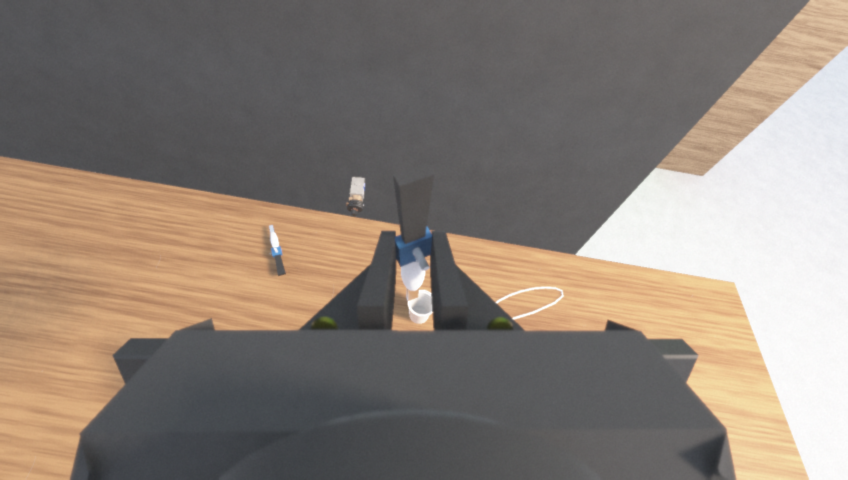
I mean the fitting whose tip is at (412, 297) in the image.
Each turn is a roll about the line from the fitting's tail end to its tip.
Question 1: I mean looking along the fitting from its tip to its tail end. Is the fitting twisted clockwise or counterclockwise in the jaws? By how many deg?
24.7 degrees clockwise
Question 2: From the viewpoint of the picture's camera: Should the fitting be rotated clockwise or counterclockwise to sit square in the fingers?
clockwise
